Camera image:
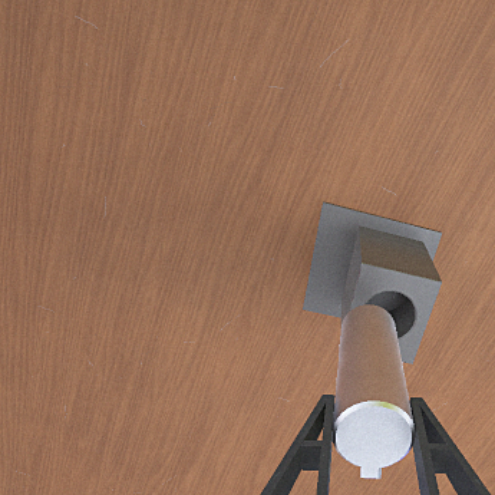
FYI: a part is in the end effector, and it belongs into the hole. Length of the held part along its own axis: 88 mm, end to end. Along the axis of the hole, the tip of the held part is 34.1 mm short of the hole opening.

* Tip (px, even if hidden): (368, 329)
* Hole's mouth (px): (389, 317)
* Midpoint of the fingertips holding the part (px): (371, 406)
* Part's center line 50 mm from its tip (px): (370, 379)
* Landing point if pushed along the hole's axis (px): (366, 301)
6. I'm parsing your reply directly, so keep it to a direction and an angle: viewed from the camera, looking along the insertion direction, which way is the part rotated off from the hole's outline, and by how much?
counterclockwise 11°
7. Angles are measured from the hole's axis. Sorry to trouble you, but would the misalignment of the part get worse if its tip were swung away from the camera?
Yes
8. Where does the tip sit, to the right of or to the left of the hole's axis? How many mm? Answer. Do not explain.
Left, 12 mm
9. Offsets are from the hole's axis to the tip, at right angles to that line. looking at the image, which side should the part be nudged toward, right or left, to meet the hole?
right
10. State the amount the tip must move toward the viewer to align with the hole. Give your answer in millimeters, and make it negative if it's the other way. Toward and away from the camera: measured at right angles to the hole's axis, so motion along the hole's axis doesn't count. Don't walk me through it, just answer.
-11
